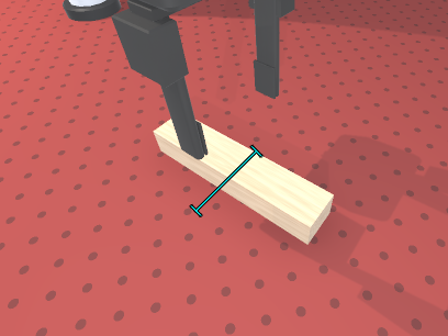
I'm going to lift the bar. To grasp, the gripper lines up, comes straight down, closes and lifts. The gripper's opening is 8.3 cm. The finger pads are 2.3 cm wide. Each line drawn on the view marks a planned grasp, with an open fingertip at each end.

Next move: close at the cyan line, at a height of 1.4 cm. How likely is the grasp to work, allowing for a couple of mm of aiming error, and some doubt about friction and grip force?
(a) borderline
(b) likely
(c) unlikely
b
